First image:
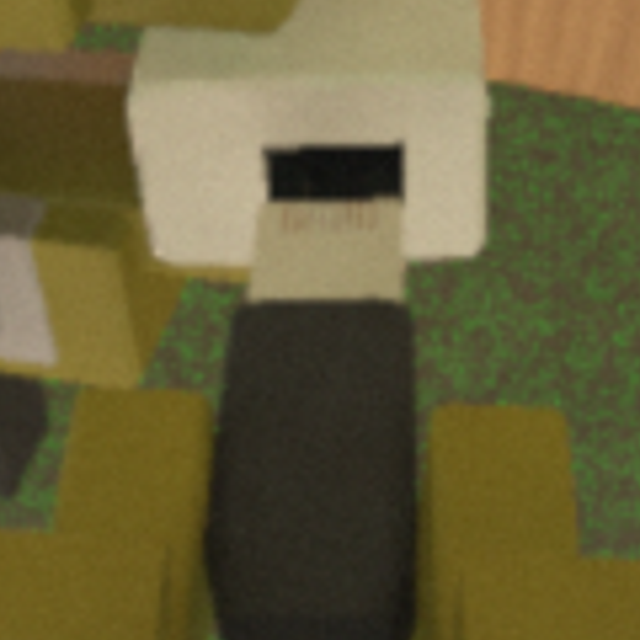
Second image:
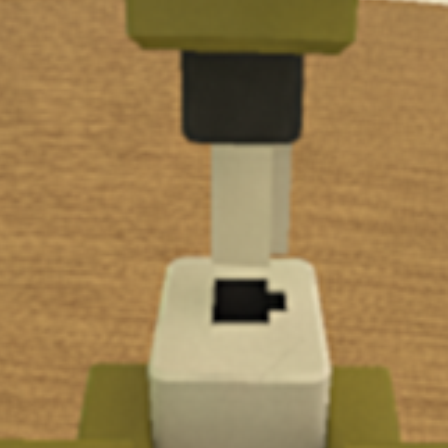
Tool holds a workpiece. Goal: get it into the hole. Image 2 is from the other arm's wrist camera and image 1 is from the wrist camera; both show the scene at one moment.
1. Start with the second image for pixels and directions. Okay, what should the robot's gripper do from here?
It's lined up and straight, so push it straight in.
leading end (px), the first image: (332, 231)
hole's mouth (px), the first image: (335, 177)
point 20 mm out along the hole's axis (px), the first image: (327, 336)
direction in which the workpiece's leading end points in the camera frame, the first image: [0.04, -0.73, 0.69]
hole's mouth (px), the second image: (240, 300)
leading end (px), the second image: (241, 246)
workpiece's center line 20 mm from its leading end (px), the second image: (242, 85)
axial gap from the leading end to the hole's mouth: 0.74 cm
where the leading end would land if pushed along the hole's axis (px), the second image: (240, 300)
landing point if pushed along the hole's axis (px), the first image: (334, 177)
